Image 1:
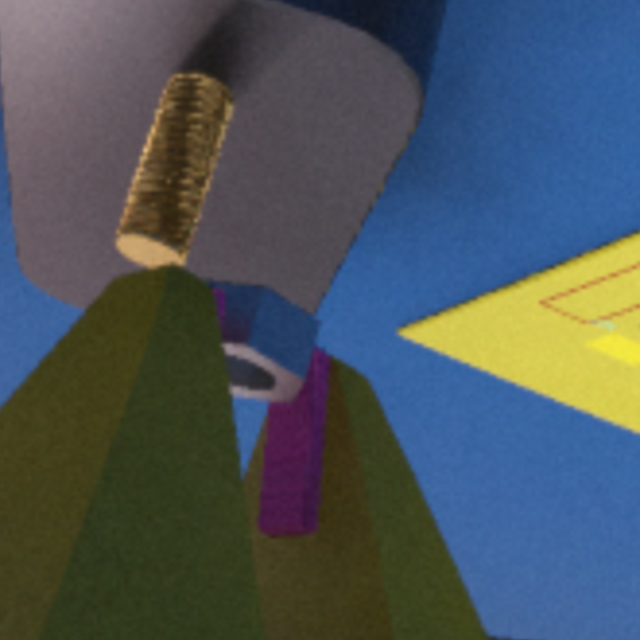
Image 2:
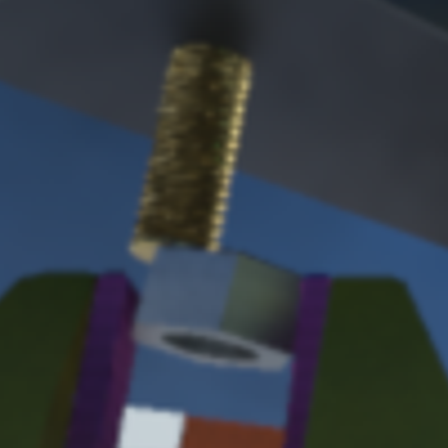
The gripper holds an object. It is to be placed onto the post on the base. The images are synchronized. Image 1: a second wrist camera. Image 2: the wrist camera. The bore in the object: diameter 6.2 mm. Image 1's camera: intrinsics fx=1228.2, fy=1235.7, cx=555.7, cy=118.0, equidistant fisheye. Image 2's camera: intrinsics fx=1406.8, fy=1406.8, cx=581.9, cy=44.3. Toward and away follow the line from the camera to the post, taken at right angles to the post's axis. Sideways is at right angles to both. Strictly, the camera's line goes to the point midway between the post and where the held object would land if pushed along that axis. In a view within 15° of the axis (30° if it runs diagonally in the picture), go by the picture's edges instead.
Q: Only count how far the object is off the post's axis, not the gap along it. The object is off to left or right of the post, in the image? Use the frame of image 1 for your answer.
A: Right
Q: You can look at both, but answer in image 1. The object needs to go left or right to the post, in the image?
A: Left
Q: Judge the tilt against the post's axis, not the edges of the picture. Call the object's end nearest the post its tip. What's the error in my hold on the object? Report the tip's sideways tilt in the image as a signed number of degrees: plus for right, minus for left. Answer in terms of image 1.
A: 3°
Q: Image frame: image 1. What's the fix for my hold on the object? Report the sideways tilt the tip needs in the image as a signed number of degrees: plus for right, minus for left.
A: -3°
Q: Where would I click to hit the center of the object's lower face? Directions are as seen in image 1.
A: (255, 312)
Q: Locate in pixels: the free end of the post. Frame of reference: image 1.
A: (149, 253)
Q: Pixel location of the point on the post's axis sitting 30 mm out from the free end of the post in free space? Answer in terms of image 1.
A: (45, 633)
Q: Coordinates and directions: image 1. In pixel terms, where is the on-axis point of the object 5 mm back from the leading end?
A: (237, 370)
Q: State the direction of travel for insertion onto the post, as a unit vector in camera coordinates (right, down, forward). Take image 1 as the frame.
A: [0.13, -0.84, 0.53]
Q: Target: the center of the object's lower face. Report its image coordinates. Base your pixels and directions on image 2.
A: (230, 269)
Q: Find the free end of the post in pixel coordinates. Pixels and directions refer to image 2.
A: (172, 256)
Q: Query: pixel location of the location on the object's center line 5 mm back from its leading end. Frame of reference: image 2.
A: (210, 346)
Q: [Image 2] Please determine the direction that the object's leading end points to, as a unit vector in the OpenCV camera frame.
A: [0.14, -0.89, 0.43]
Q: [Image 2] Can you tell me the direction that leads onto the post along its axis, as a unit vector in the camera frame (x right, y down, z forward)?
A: [0.07, -0.90, 0.43]
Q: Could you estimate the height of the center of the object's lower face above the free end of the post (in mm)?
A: 3
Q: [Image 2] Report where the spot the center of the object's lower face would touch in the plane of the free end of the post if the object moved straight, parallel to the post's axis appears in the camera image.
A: (237, 231)
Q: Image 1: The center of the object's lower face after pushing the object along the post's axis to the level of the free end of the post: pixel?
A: (263, 281)
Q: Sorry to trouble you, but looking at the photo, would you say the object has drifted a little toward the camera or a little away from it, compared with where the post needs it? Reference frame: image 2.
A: toward
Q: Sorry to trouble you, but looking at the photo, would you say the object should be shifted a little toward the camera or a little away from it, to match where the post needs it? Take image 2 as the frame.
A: away
